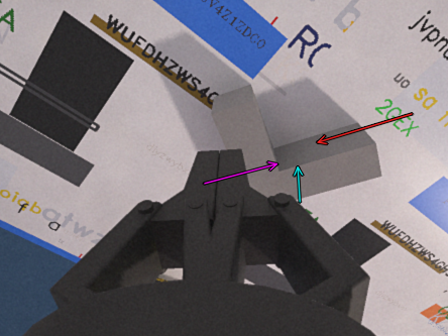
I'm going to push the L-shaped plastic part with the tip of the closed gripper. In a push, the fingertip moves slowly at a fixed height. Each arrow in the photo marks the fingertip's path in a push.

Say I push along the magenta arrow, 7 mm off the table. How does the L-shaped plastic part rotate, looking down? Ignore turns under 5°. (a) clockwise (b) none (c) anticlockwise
c
